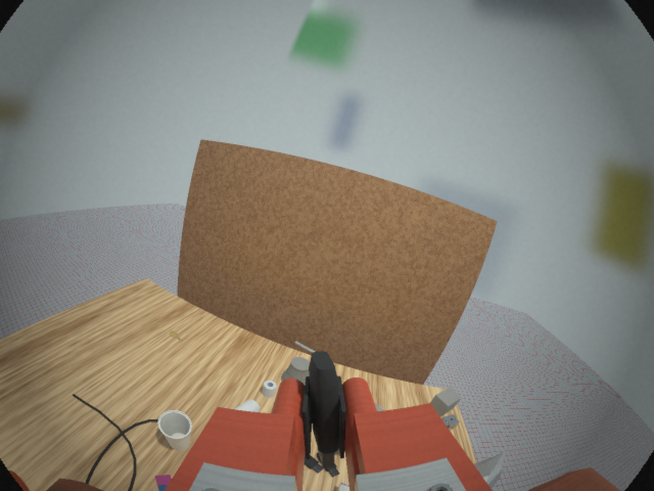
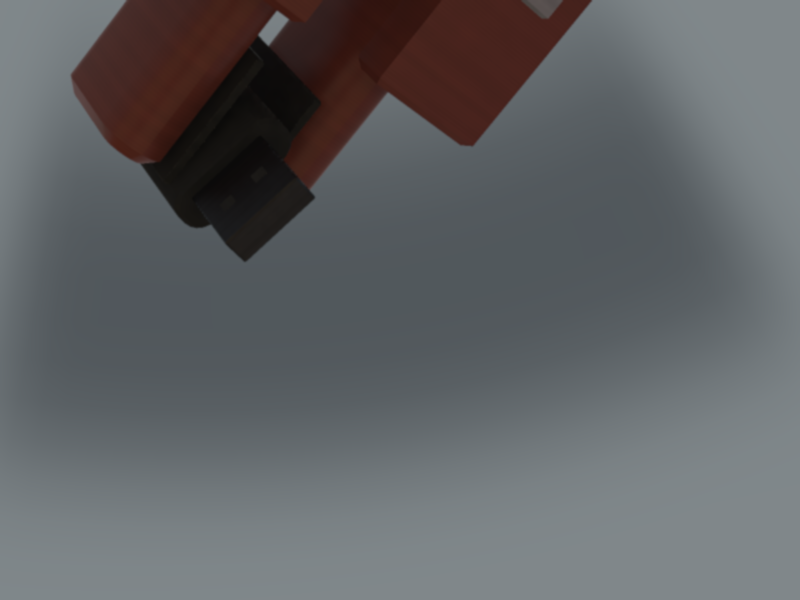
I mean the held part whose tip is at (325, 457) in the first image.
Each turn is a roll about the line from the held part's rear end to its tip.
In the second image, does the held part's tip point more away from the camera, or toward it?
Toward
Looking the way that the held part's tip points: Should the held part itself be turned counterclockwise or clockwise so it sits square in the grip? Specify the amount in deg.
Clockwise, 11.1°
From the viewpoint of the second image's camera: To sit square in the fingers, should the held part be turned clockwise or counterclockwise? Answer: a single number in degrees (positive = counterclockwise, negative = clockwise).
11.1
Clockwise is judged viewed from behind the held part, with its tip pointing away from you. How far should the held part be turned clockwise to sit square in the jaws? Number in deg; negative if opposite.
11.1
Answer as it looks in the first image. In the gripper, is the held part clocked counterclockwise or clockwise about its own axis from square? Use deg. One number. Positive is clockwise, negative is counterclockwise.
-11.1
